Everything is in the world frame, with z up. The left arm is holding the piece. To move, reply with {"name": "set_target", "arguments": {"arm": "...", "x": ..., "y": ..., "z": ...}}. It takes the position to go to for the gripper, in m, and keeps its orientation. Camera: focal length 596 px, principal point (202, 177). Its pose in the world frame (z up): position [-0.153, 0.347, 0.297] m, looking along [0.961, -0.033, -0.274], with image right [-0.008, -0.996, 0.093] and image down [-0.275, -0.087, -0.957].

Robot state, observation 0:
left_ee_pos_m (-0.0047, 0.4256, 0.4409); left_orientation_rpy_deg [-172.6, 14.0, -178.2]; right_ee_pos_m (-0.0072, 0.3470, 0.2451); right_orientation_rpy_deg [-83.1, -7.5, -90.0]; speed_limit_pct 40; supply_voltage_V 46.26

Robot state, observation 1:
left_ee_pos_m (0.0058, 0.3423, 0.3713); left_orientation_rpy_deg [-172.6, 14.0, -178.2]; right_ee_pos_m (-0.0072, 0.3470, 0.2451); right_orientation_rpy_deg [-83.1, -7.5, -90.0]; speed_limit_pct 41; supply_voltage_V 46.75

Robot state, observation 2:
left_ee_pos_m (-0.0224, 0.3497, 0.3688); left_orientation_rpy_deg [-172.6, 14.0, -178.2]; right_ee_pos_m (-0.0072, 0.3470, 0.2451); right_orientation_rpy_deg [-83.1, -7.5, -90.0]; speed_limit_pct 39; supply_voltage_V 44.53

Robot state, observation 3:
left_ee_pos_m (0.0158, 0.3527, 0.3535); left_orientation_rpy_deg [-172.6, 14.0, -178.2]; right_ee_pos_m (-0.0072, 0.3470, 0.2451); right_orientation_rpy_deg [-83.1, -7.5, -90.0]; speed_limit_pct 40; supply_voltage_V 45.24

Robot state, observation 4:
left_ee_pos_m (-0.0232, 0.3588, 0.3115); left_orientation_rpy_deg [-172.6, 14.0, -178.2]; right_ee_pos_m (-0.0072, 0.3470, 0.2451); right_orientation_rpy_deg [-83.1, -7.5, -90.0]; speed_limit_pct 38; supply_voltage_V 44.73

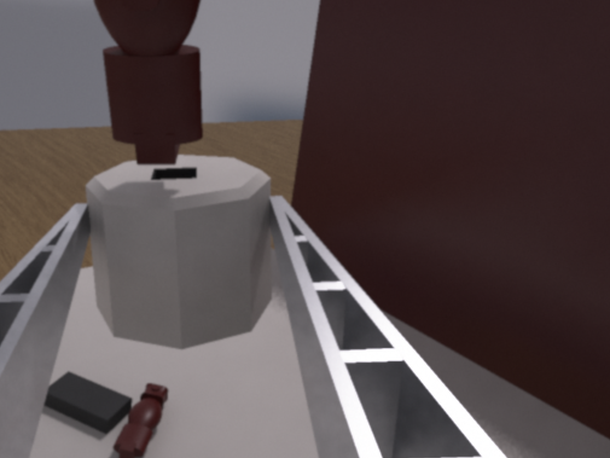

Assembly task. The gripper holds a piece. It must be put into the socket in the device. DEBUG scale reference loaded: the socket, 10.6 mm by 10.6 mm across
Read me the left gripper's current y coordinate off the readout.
0.3588 m

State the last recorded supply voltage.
44.73 V
